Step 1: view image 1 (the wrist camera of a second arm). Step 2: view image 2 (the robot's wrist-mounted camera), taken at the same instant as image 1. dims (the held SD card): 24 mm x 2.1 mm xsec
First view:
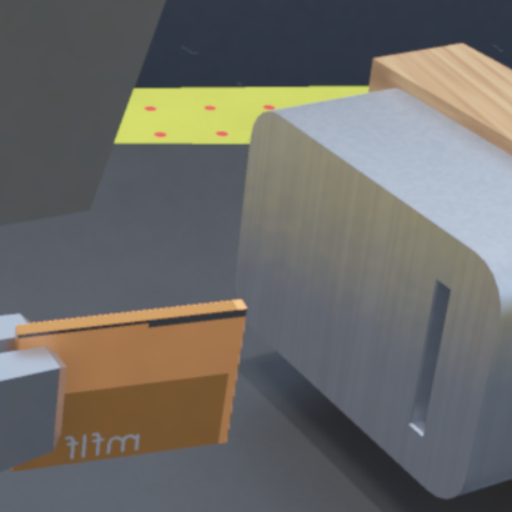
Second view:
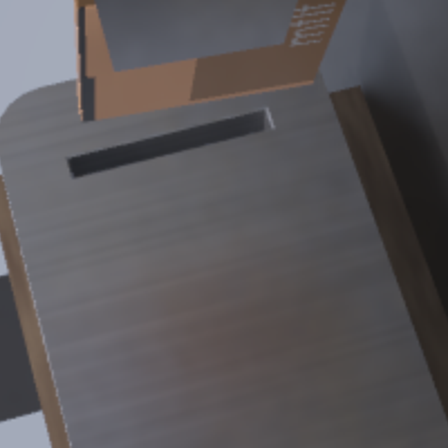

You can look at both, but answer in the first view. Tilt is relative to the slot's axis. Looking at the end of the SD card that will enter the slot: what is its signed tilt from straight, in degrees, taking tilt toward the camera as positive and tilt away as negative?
9°
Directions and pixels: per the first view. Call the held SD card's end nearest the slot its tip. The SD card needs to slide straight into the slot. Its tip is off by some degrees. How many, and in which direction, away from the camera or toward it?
9 degrees, toward the camera.
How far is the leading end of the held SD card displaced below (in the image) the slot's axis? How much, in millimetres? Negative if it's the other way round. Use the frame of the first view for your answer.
-5.2
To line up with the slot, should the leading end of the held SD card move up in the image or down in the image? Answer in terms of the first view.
Down
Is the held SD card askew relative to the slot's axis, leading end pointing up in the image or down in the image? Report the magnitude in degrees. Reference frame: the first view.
7 deg down
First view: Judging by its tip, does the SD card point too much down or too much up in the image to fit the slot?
down
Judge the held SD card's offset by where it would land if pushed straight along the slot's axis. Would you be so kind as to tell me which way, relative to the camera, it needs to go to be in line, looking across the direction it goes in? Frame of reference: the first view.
Toward the camera
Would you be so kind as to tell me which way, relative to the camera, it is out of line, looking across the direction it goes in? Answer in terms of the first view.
Away from the camera
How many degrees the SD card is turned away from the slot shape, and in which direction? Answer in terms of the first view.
4° clockwise
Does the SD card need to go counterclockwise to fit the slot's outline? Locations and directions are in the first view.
Yes
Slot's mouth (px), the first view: (429, 359)
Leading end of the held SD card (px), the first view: (234, 372)
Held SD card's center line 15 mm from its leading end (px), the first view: (133, 385)
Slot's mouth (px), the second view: (170, 142)
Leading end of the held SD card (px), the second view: (196, 93)
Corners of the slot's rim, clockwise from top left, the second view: (68, 157), (265, 108), (272, 127), (73, 176)
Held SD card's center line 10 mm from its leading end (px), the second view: (202, 62)
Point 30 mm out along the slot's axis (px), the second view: (168, 10)
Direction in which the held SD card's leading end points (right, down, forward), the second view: [-0.10, 0.28, 0.95]
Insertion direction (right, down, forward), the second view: [-0.04, 0.46, 0.89]
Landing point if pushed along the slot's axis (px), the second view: (195, 205)
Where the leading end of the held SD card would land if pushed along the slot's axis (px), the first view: (391, 332)
